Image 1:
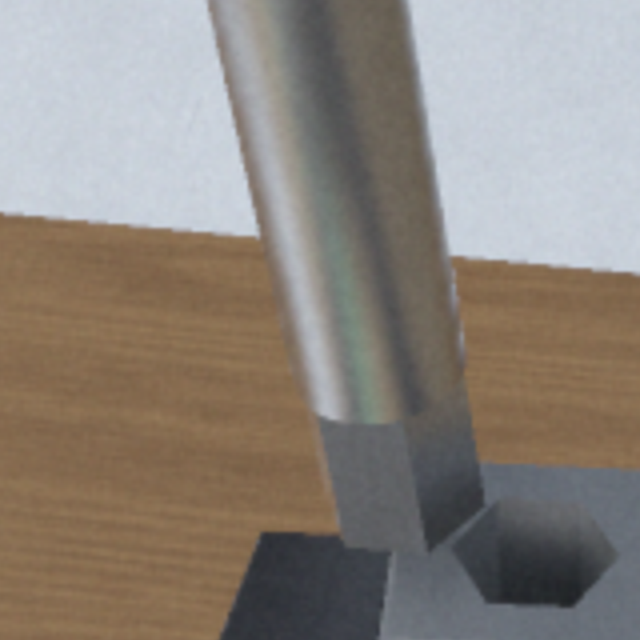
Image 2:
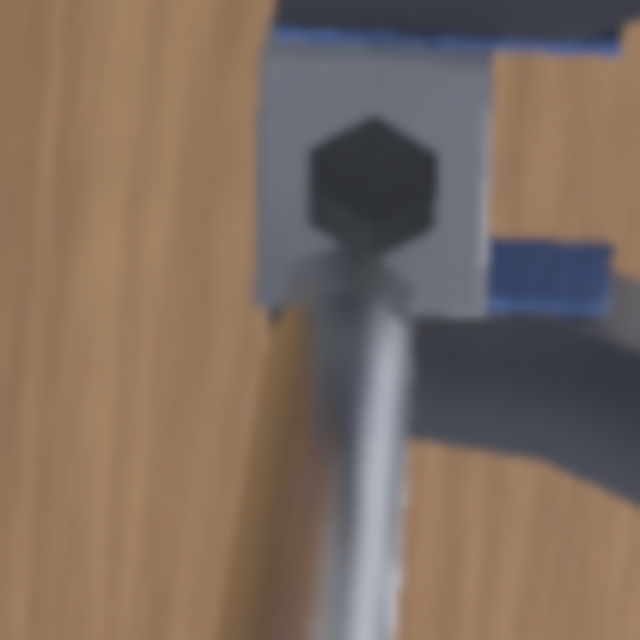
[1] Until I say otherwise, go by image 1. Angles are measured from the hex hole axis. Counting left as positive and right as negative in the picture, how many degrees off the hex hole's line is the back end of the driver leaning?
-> 6°
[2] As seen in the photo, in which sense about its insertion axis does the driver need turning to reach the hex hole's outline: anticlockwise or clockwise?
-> anticlockwise
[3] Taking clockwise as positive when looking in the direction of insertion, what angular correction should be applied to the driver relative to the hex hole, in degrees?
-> -9°
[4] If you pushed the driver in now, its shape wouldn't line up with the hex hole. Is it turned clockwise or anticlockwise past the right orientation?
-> It's turned clockwise past it.
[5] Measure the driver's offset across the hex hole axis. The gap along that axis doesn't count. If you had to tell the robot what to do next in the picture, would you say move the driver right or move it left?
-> I'd say move it right.
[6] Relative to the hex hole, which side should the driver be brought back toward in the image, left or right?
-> Right
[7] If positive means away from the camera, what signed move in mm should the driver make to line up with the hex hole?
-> -2.1 mm
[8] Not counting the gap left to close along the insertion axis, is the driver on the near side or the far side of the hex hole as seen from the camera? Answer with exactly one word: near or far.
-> far
